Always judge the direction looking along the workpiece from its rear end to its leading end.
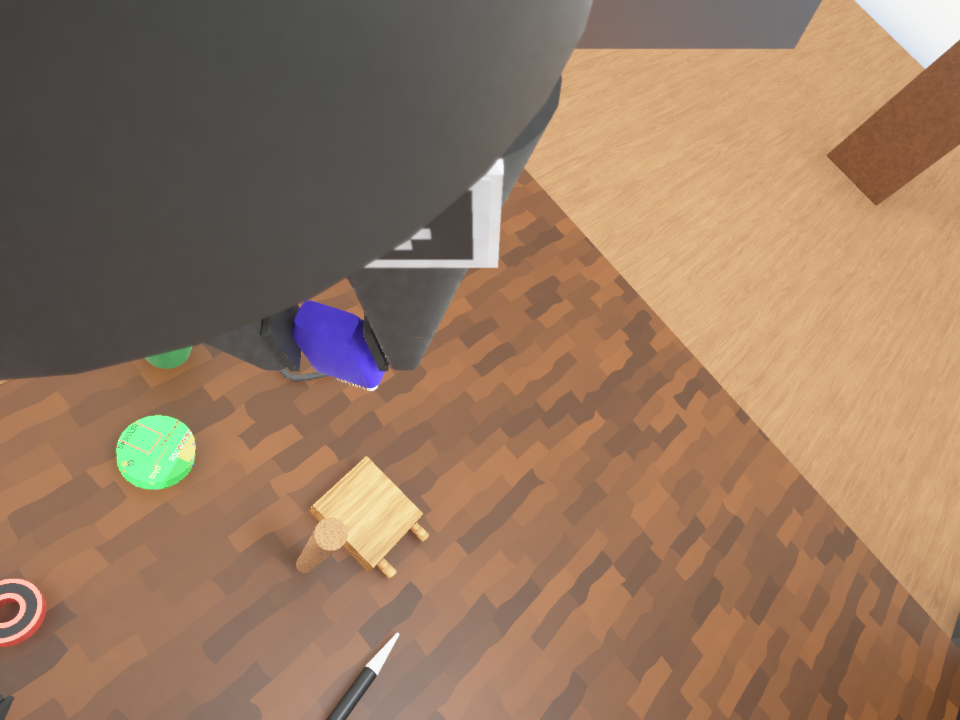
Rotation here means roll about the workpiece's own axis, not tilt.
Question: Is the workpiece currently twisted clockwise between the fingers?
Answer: yes
